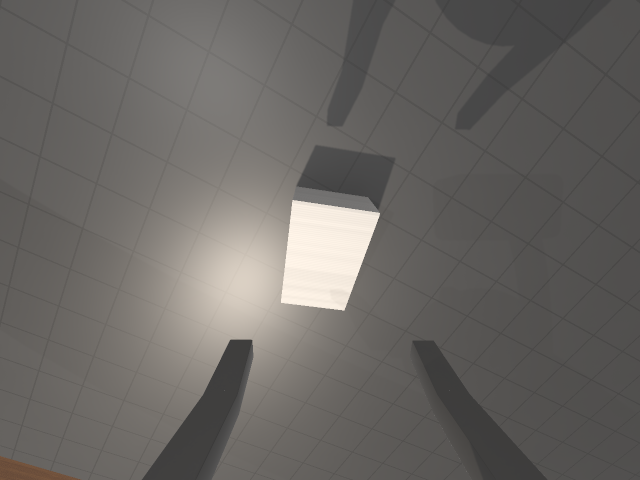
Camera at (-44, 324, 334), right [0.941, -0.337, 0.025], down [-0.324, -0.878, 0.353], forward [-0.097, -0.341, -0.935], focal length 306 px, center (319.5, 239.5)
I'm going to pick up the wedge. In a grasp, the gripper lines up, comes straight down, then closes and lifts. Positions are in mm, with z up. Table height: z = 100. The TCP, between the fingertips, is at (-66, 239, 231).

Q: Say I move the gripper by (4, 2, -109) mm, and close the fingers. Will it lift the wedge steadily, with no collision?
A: Yes.

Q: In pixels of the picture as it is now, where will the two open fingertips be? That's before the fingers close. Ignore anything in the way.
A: (282, 244) and (370, 245)
